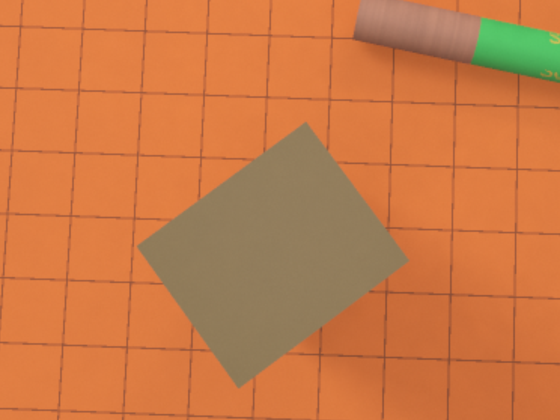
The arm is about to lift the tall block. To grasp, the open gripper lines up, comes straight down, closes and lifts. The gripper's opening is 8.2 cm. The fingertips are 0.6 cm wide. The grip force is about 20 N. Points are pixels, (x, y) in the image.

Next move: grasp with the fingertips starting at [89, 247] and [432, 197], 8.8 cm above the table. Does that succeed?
Yes.
